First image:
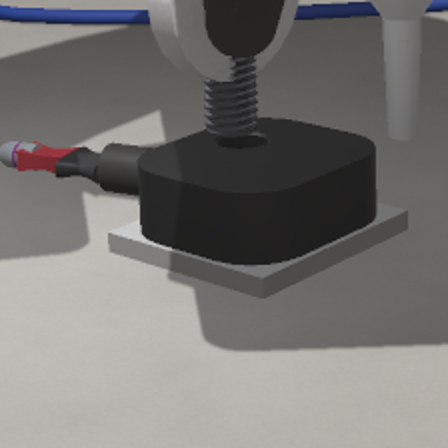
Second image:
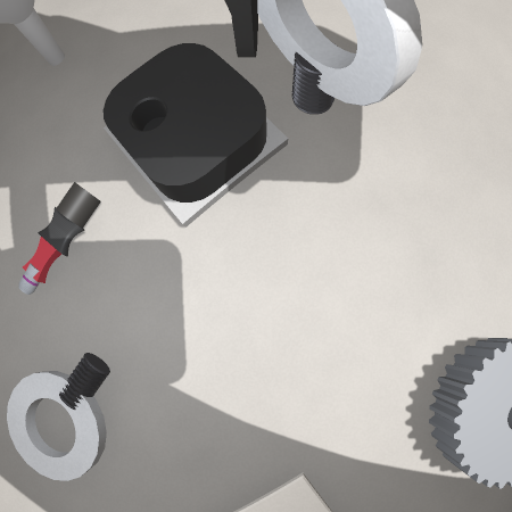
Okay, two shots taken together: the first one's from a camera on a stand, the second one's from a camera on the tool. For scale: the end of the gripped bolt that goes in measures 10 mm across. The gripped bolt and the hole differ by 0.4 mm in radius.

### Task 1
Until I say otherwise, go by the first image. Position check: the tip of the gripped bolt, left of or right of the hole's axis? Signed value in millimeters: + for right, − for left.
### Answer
-2.0
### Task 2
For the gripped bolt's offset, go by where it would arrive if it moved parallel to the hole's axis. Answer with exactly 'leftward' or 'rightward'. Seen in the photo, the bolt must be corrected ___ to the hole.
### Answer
rightward
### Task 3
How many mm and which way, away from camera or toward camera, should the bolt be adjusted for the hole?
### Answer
45.9 mm away from the camera.
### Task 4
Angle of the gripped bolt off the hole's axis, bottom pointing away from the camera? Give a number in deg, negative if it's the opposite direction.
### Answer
0
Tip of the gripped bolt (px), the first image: (232, 129)
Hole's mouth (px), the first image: (242, 140)
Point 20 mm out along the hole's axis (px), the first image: (239, 48)
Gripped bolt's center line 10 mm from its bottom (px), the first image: (230, 77)
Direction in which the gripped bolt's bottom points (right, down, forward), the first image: [0.04, 0.97, 0.22]
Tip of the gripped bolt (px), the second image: (312, 98)
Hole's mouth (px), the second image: (148, 113)
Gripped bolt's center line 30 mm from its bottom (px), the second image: (327, 6)
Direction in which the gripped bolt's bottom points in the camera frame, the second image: [0.02, 0.13, 0.99]
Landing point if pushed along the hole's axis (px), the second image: (307, 131)
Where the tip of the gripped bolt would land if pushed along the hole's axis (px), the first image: (235, 215)
